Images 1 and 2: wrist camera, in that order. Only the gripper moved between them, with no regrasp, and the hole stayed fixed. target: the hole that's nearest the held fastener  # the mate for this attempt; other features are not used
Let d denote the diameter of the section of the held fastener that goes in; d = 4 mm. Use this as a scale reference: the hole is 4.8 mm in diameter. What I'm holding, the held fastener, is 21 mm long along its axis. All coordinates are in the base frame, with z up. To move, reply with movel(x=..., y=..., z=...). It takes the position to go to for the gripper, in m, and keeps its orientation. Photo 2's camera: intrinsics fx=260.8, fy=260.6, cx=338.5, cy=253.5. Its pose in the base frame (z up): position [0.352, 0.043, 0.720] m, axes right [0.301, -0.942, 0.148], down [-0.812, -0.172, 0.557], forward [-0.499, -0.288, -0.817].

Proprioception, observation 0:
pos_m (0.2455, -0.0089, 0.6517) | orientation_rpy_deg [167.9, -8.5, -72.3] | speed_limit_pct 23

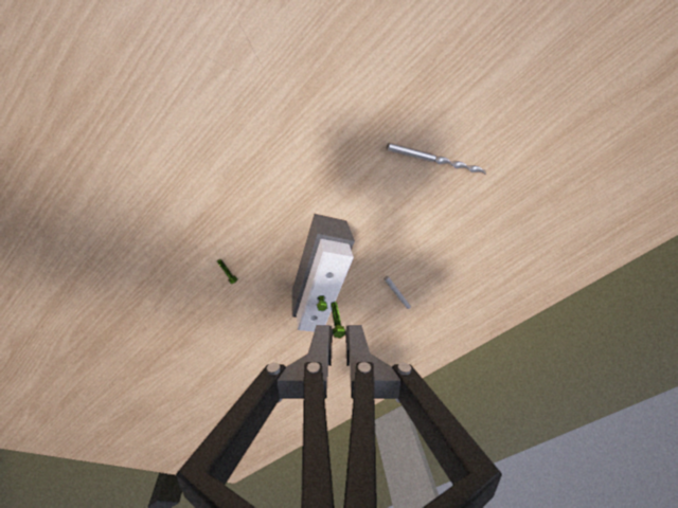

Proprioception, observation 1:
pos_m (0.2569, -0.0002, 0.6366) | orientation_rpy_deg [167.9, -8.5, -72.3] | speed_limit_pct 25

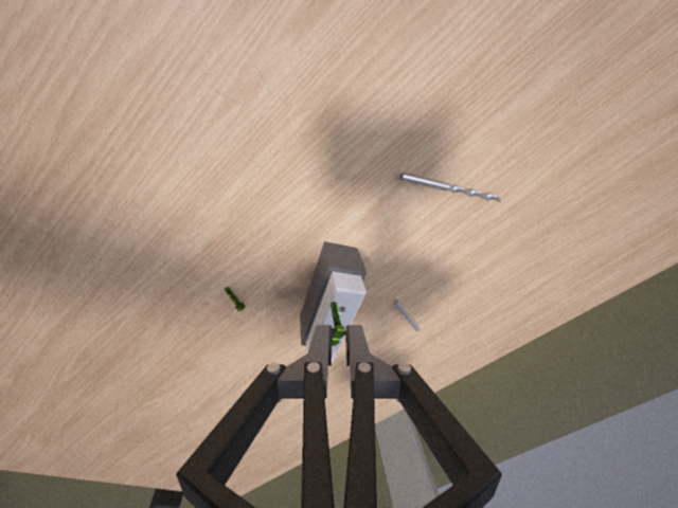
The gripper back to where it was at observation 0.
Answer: movel(x=0.2455, y=-0.0089, z=0.6517)
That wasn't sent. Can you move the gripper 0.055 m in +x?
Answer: movel(x=0.3119, y=-0.0002, z=0.6366)
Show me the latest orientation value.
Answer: [167.9, -8.5, -72.3]
